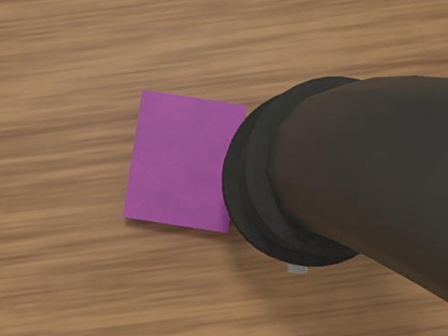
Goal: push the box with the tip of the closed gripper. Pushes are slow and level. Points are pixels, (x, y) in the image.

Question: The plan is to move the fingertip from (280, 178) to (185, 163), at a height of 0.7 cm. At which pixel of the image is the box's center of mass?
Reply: (184, 162)

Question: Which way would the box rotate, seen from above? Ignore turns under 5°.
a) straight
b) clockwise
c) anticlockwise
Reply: a
